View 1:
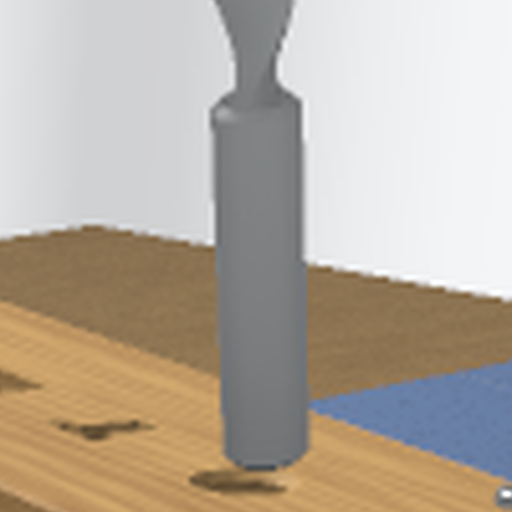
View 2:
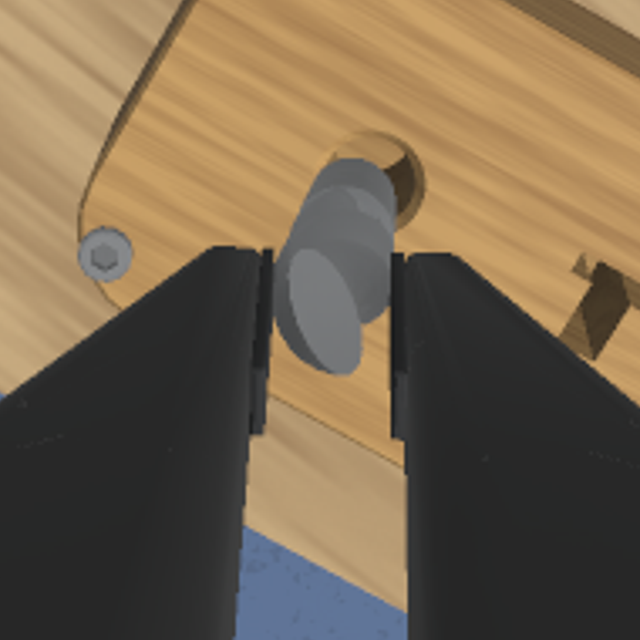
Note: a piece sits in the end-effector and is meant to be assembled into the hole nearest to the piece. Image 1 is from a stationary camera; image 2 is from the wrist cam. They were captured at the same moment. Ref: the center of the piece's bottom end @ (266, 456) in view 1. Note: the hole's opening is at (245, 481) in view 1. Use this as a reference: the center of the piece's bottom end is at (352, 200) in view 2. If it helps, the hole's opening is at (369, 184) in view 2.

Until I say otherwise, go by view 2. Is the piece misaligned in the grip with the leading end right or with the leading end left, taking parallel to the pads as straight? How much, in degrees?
1 deg right

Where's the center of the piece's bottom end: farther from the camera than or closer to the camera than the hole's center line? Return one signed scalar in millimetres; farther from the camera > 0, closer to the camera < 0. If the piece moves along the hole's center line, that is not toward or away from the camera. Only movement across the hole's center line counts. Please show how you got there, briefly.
View 2: leading end at (352, 200), hole at (369, 184)
View 1: leading end at (266, 456), hole at (245, 481)
Let g be the gap along the axis, d the offset away from view 2's camera, and s the offset to the right in view 2
s ≈ -1.7 mm
In view 2 it looks 1.7 mm out along the axis: 0.29 g + 0.96 d + 0.01 s = 1.7
In view 1 it looks 2.6 mm out along the axis: 0.97 g + 0.2 d + 0.11 s = 2.6
Solving: g = 2.7 mm, d = 1.0 mm
=> 1.0

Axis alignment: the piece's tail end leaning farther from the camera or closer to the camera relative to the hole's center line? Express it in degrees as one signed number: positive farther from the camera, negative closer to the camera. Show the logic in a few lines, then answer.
If it were straight, the piece would be seen about 17° from end-on
It's seen about 5° from end-on
Its tail end leans 17 - 5 = 12° closer to the camera, so its leading end points farther from the camera
=> -12

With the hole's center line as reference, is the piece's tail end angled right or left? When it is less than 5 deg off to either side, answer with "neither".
neither
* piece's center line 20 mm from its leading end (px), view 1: (261, 274)
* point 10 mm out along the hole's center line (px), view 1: (252, 386)
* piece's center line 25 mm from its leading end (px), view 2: (346, 223)
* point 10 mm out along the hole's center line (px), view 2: (368, 213)
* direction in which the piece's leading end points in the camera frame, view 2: [0.03, 0.02, 1.00]
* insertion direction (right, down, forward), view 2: [0.02, -0.19, 0.98]
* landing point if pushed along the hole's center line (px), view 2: (352, 192)
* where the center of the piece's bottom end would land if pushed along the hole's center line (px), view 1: (264, 482)
